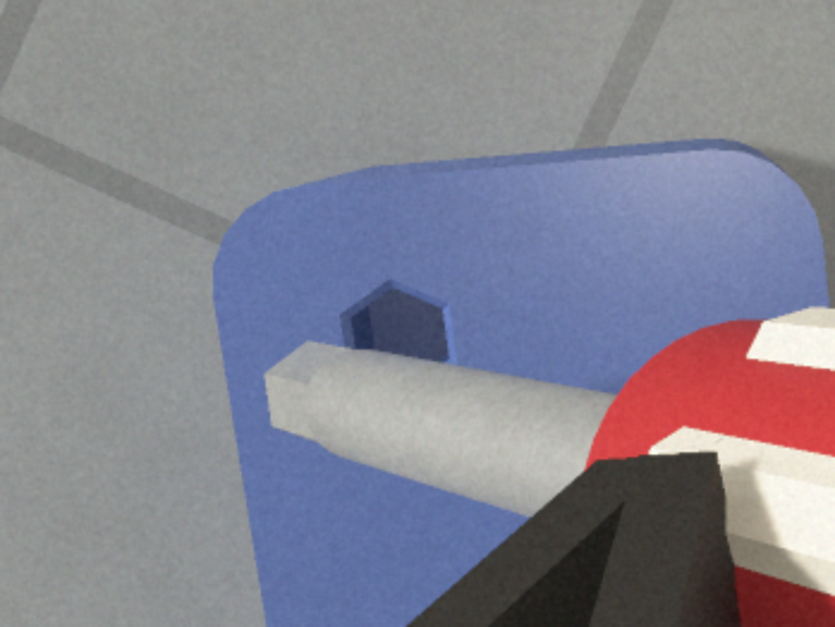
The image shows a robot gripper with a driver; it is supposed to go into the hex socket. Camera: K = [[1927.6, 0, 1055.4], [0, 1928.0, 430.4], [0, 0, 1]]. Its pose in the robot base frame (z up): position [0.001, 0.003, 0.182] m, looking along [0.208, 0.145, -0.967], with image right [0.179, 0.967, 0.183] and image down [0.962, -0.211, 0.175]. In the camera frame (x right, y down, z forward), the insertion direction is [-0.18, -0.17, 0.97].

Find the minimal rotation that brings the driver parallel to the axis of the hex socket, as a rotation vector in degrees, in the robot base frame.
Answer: [28, -2, 0]

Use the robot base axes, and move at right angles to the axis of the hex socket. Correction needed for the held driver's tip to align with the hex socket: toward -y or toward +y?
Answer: +y

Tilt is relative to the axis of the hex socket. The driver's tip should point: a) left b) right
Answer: b

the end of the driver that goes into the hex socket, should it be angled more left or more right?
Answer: right

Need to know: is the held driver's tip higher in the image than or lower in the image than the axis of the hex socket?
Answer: lower

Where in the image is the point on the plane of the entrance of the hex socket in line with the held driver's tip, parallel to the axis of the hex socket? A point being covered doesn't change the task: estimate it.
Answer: (338,371)

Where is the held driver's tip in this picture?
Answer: (312,392)

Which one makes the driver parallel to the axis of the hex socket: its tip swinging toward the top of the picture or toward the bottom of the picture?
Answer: up

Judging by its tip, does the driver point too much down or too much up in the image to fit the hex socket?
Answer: down

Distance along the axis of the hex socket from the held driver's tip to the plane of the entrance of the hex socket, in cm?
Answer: Unclear from nearly end-on: roughly 0.00 to 1.20 cm. A look from the side would help.

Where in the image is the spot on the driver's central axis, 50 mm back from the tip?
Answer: (634,472)

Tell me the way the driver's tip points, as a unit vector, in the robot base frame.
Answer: [-0.04, -0.47, -0.88]

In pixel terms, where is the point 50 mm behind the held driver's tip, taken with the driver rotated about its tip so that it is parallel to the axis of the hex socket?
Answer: (101,565)

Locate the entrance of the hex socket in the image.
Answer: (399,339)

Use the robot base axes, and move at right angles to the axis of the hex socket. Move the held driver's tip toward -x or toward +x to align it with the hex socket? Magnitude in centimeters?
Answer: -x, 0.15 cm

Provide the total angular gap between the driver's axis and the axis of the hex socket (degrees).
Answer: 28 deg
